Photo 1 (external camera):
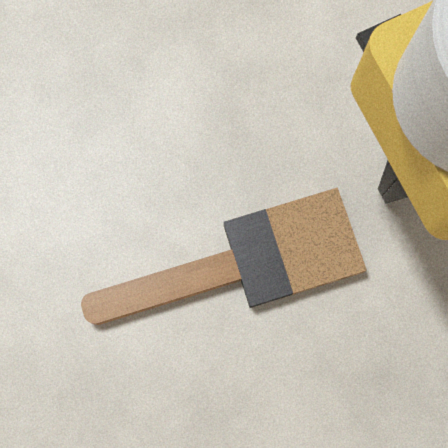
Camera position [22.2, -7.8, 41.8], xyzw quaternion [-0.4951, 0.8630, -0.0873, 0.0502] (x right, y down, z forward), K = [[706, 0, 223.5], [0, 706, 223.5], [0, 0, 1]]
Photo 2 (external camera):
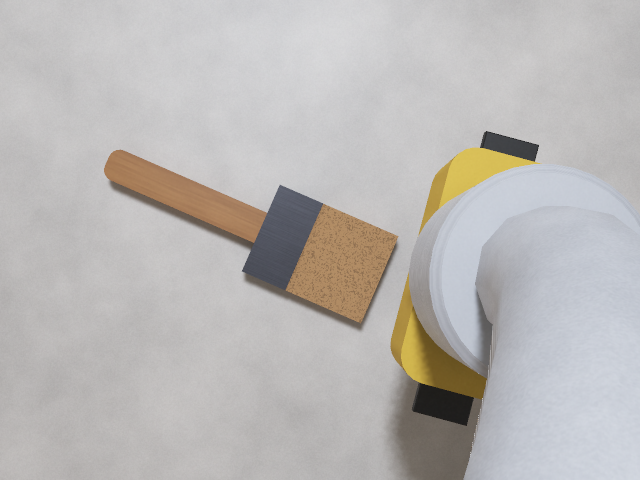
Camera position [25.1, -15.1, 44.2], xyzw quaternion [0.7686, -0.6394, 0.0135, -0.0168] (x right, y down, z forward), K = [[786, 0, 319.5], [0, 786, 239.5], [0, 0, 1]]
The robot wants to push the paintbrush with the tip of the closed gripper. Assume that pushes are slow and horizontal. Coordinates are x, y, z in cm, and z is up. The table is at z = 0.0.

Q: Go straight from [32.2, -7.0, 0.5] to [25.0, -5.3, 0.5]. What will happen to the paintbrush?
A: It slides, and turns counterclockwise by about 30° (seen from above).
